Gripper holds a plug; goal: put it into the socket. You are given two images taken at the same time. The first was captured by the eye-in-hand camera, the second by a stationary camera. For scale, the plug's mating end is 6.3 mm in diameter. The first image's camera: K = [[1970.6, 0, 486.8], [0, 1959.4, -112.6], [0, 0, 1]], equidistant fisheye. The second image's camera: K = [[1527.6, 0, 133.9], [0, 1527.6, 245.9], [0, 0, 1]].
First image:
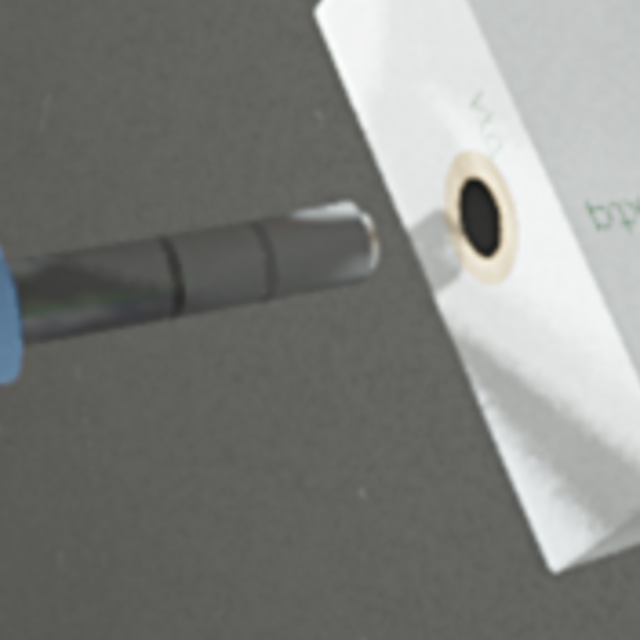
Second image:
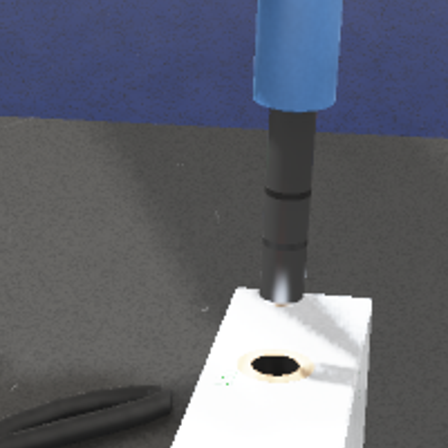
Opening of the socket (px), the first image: x=480, y=217
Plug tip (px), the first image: x=364, y=241
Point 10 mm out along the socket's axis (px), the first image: x=373, y=240
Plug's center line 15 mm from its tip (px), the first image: x=187, y=273
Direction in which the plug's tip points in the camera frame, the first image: [0.86, -0.09, 0.51]
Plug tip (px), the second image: x=281, y=300
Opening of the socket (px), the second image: x=275, y=365
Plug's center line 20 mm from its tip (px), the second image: x=289, y=168
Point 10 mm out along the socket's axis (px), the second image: x=277, y=302
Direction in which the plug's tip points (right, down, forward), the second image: [-0.02, 0.92, 0.40]
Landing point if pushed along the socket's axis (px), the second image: x=278, y=366
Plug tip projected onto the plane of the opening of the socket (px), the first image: x=476, y=217
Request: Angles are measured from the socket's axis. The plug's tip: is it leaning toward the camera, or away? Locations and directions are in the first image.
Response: toward
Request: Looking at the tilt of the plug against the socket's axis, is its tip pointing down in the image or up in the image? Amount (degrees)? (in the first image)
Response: 1° down
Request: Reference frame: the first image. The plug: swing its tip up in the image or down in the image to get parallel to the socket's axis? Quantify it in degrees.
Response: 1° up
